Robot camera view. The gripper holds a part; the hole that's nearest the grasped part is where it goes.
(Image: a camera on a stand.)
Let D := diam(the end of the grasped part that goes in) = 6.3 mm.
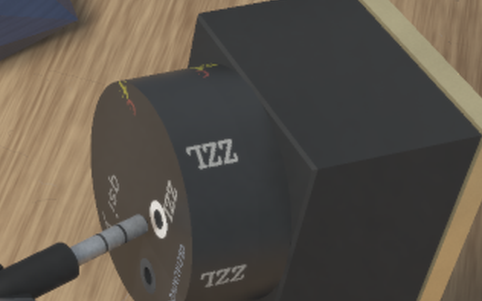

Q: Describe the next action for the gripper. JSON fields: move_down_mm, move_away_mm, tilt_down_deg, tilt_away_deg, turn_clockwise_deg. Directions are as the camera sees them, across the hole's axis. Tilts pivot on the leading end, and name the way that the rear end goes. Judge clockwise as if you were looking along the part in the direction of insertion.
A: {"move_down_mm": 0.0, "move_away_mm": 0.7, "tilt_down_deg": -12, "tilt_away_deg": 12, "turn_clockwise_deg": 0}
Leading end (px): [143, 222]
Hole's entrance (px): [158, 219]
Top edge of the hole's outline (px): [156, 209]
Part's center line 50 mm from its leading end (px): [13, 286]
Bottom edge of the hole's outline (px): [160, 229]
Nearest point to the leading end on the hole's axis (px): [142, 222]
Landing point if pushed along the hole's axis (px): [159, 219]
